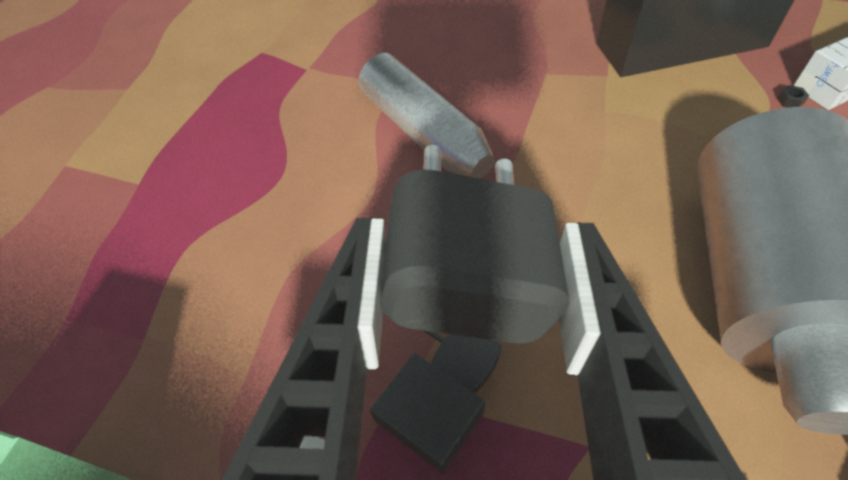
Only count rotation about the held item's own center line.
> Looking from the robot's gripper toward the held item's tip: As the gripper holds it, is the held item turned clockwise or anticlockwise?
clockwise
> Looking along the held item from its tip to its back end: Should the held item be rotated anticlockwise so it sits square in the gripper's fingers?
no
